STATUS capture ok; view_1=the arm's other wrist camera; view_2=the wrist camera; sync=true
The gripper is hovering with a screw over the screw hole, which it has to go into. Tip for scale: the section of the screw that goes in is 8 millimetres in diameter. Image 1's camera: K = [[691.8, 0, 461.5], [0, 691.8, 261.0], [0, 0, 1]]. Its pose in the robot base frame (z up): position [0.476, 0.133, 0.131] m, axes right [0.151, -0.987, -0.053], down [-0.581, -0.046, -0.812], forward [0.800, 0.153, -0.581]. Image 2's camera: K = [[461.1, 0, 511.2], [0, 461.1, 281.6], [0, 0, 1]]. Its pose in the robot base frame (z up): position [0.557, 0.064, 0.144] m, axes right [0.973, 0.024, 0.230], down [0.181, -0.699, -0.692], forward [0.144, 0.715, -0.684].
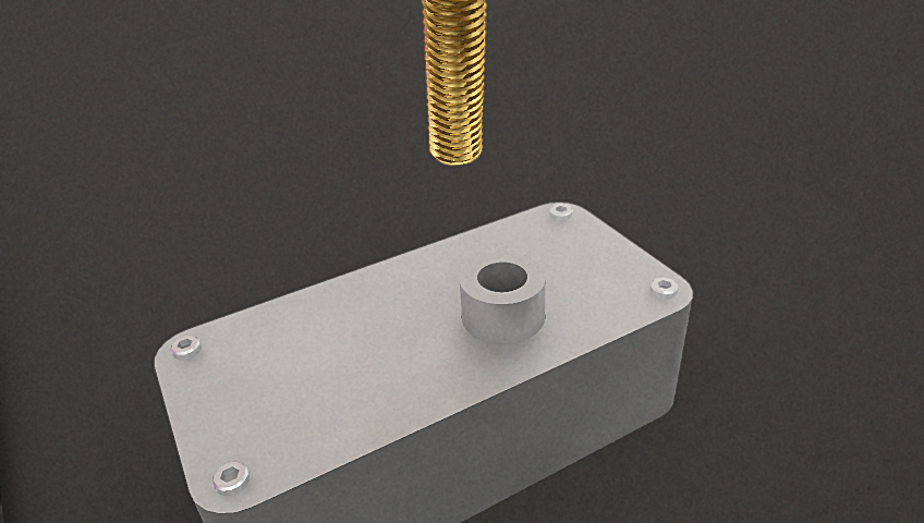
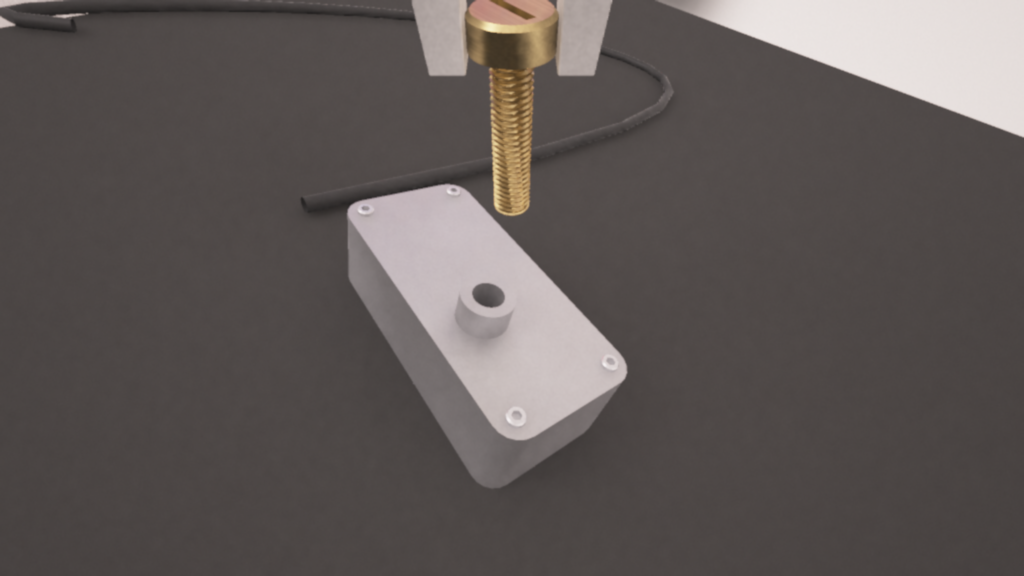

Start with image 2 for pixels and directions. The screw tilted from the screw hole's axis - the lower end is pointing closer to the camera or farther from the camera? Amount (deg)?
Farther, 6.9°
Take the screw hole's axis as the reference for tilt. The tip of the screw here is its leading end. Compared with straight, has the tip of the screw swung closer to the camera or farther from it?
farther
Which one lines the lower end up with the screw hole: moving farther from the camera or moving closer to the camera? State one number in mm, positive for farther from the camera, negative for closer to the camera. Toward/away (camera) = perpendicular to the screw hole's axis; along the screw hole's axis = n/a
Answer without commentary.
-7
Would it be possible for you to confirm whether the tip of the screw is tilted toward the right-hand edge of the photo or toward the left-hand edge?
It is tilted toward the right-hand edge.
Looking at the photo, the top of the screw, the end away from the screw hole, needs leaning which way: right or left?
right
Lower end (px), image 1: (455, 149)
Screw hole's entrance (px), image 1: (502, 276)
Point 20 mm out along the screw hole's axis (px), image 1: (499, 170)
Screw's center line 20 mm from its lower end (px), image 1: (454, 28)
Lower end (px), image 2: (511, 205)
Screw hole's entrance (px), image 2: (488, 295)
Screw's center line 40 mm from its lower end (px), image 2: (511, 10)
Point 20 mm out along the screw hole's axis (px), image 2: (506, 233)
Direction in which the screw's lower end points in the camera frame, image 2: [0.00, 0.65, 0.76]
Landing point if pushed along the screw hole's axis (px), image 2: (491, 277)
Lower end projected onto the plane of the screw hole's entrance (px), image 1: (463, 273)
